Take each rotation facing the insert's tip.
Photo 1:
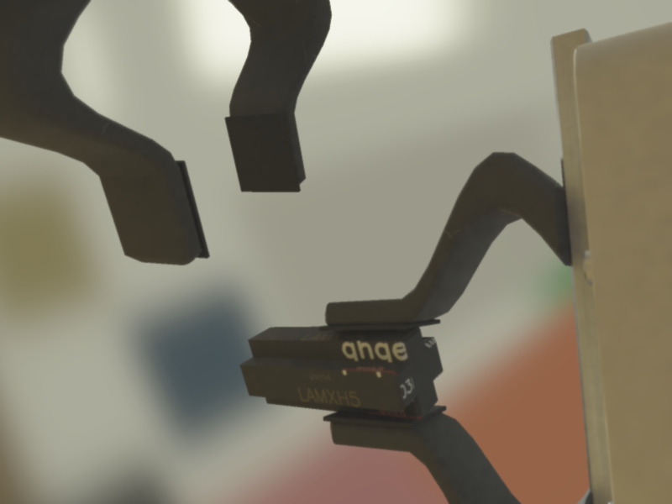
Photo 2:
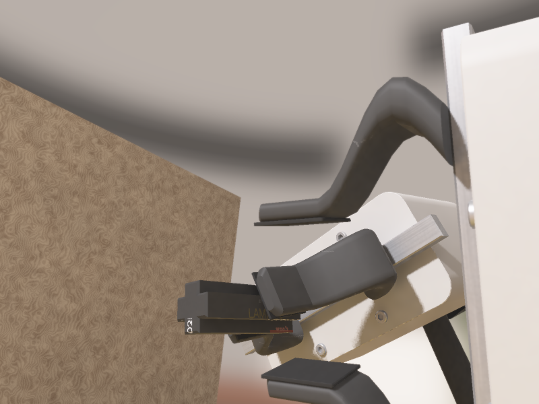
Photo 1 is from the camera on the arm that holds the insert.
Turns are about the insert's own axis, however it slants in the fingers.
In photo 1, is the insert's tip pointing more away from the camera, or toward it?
Away
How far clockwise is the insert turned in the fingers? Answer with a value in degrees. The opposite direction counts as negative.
18.6
